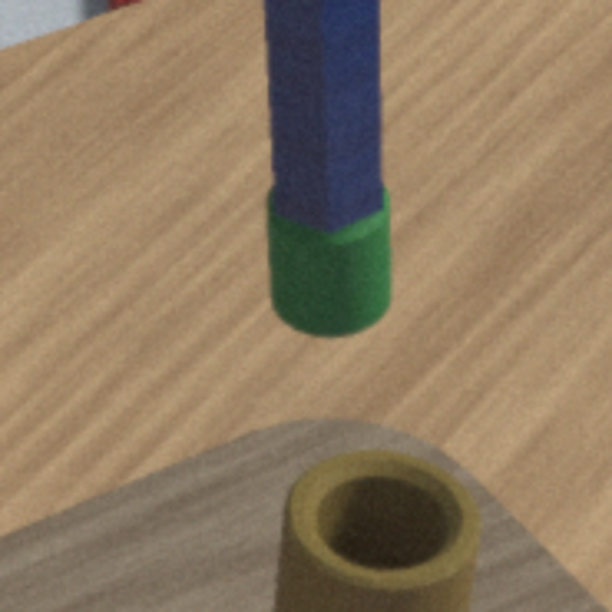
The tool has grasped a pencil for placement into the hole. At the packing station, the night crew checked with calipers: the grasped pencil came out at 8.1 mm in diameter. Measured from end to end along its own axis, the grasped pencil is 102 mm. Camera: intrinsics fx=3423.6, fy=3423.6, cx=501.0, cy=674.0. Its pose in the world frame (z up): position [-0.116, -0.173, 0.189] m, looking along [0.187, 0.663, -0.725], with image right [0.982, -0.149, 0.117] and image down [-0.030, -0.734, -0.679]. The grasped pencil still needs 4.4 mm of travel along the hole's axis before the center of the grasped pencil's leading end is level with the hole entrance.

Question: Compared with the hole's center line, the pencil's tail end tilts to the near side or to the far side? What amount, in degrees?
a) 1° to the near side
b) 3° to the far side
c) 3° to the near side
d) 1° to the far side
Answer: c

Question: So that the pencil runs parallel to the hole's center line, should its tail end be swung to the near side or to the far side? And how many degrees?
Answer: Far side, 3°

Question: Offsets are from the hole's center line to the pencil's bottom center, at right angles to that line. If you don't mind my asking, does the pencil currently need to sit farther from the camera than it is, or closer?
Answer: closer

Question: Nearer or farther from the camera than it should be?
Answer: farther

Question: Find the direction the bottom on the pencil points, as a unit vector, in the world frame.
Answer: [0.11, 0.03, -0.99]

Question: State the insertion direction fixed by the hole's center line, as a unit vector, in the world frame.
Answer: [0.00, 0.00, -1.00]

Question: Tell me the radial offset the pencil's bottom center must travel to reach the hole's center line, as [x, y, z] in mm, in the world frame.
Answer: [2.0, -15.2, 0.0]

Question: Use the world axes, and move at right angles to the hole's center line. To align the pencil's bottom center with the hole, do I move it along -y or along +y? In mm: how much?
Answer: -y, 15.2 mm

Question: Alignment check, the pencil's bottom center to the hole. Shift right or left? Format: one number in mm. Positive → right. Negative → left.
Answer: +5.0

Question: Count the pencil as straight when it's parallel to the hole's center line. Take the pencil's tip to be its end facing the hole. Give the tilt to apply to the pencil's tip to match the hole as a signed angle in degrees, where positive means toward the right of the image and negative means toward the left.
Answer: -6°

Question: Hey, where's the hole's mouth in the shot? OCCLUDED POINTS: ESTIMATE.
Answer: (383, 514)

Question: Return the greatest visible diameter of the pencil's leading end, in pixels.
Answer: 90 px

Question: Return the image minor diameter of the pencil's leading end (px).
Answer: 62 px

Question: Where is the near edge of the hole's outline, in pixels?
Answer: (378, 561)

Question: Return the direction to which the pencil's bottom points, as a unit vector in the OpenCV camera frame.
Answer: [-0.01, 0.65, 0.76]

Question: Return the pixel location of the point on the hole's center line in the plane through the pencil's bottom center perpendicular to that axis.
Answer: (389, 464)

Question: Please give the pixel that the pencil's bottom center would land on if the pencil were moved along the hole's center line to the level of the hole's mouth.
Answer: (326, 356)
